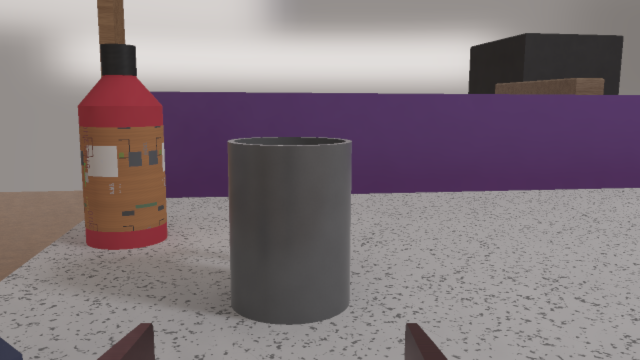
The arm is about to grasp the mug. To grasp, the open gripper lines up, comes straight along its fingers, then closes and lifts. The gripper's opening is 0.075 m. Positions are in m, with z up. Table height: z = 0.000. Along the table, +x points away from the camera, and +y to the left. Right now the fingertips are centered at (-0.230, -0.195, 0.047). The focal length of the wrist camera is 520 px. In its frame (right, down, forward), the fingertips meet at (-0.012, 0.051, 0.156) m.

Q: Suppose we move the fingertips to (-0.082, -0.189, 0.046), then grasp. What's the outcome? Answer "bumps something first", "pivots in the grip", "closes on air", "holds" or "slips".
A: holds

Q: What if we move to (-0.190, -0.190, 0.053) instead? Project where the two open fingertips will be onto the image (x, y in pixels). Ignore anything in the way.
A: (174, 285) and (375, 285)

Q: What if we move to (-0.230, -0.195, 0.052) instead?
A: (153, 334) and (405, 334)
